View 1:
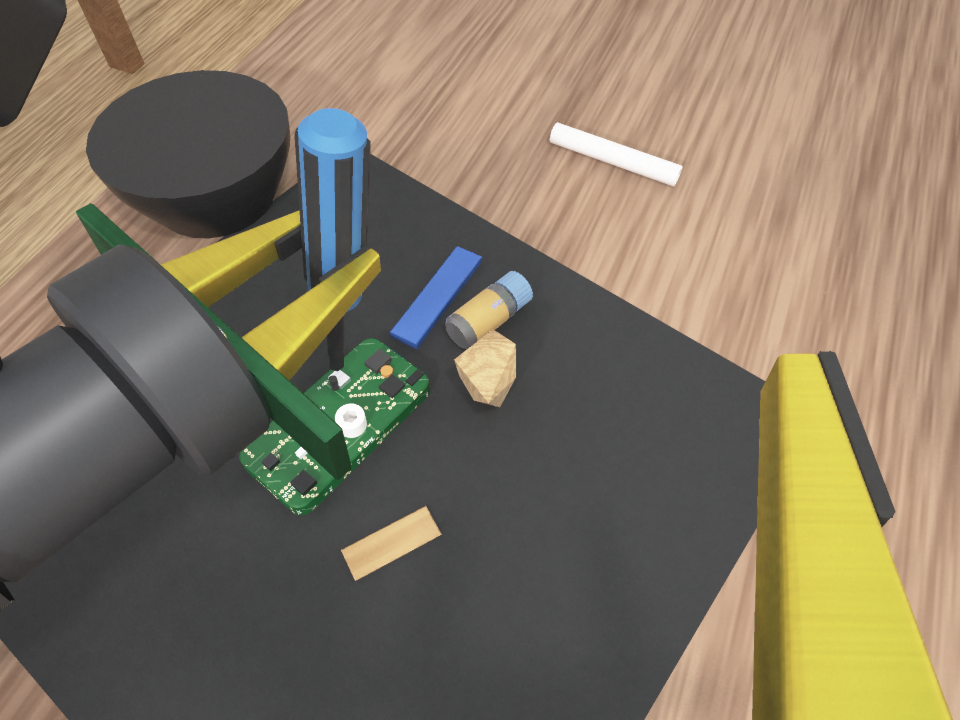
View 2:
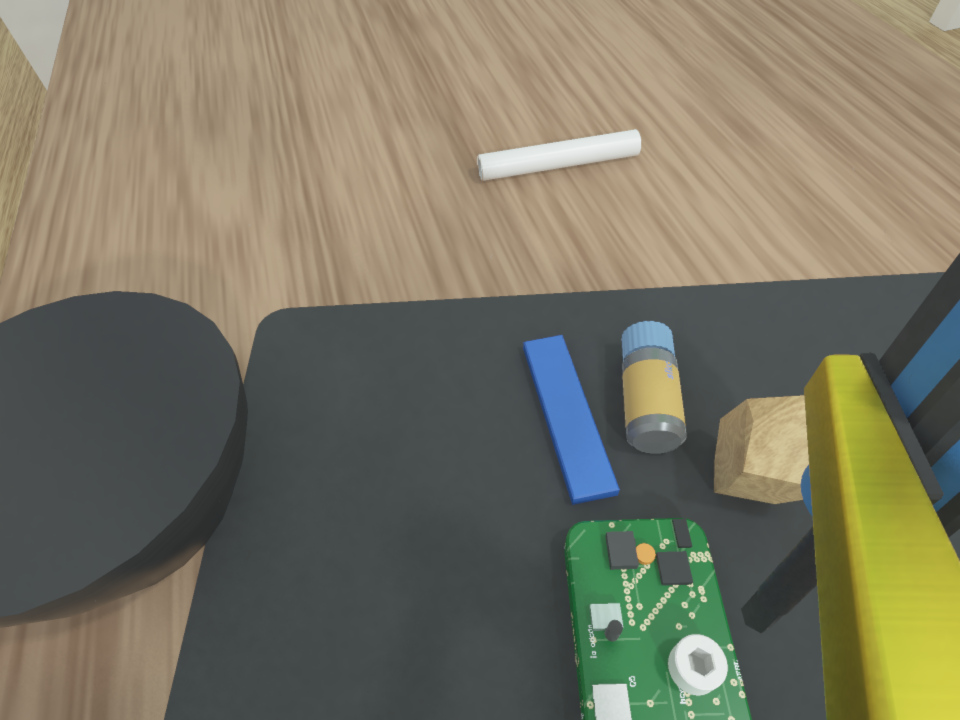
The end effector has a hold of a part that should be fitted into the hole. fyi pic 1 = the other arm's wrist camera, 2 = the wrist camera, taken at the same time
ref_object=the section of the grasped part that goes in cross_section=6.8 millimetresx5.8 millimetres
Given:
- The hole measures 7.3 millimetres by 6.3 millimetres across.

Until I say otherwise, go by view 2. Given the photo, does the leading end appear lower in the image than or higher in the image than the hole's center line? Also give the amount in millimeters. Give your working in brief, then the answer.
Leading end at (755, 618), hole at (701, 661)
Gap along the axis ≈ 43.9 mm
Pushed straight in, it lands at (703, 660)
Its miss has a component of 1.0 px up in the image
Scale that way ≈ 4.11 px/mm
Offset = 1.0 / 4.11 = 0.2 mm
Answer: higher, 0.2 mm
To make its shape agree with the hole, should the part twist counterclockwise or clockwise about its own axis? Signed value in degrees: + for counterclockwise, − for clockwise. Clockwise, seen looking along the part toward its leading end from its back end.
+3
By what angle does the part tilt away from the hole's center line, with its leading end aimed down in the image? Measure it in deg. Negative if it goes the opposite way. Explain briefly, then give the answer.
Leading end at (755, 618)
50 mm back along its center line: (875, 492)
If it were straight, that would be at (865, 530)
The difference has a component of 42.3 px up in the image
At about 6.72 px/mm, that's 42.3 / 6.72 = 6.3 mm
Its back end leans asin(6.3 / 50) = 7° that way, so its leading end points down in the image
Answer: +7
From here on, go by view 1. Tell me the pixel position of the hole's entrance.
(349, 415)
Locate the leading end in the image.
(336, 365)
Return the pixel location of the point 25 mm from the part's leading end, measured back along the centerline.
(335, 328)
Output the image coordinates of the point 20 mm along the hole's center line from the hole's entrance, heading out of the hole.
(343, 394)
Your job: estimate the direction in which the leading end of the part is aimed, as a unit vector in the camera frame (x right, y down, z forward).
[-0.16, 0.58, 0.80]
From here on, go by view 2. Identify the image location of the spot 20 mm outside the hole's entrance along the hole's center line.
(722, 644)
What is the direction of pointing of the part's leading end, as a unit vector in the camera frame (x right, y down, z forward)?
[-0.05, 0.70, 0.72]
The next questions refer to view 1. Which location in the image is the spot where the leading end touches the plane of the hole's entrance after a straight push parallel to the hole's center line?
(351, 416)
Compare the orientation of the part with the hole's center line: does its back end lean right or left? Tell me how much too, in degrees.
right, 9°
